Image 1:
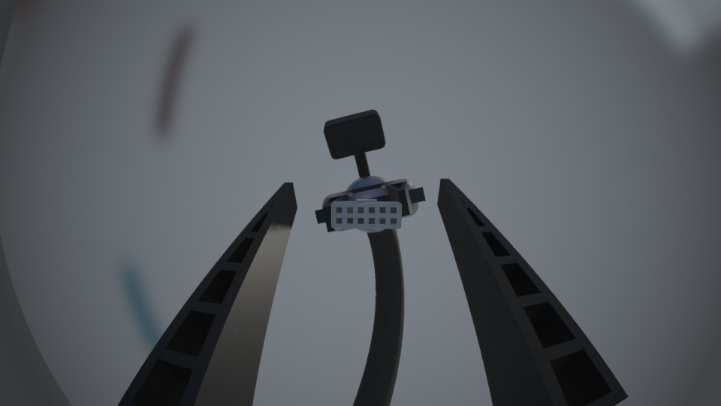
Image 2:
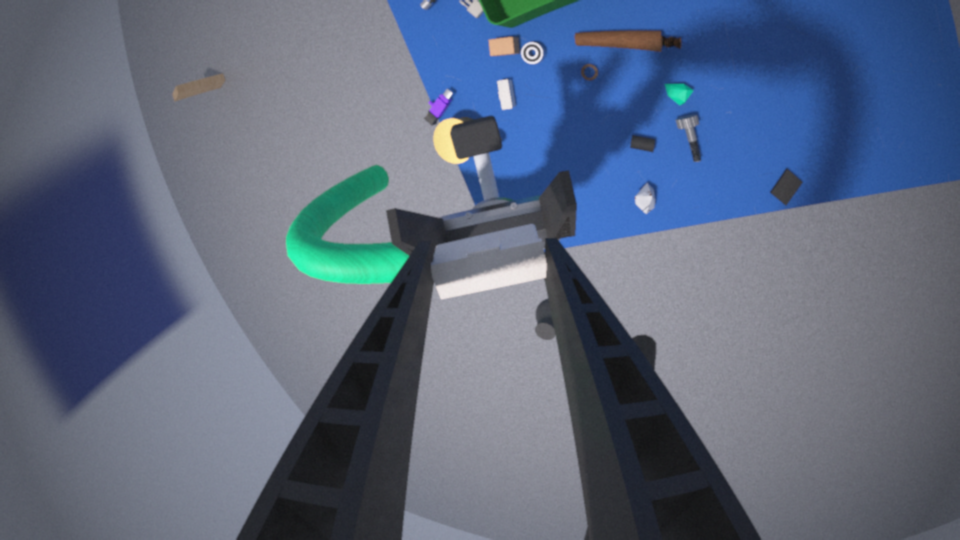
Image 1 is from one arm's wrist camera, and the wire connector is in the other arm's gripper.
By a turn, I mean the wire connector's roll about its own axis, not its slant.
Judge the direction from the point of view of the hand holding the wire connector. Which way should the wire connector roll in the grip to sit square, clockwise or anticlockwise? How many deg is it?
13° clockwise

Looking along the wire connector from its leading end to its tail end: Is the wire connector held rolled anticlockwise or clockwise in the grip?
Clockwise
